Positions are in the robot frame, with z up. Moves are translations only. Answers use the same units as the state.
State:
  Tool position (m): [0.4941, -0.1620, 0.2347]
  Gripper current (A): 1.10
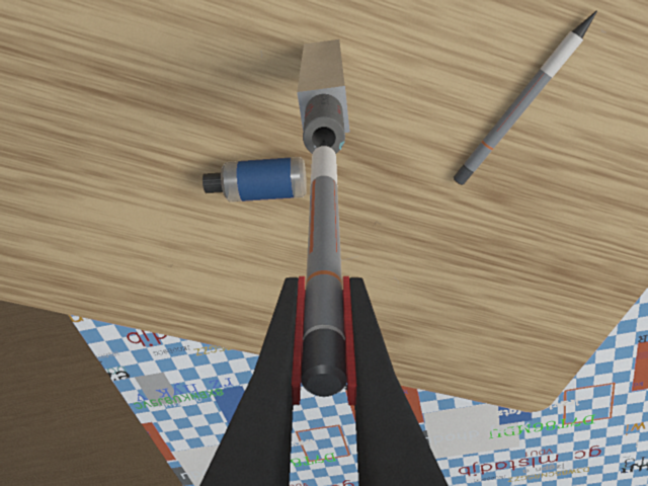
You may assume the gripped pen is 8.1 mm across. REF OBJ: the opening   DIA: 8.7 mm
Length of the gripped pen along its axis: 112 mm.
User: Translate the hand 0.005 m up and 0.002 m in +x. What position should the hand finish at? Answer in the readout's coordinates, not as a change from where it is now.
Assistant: [0.4961, -0.1620, 0.2397]
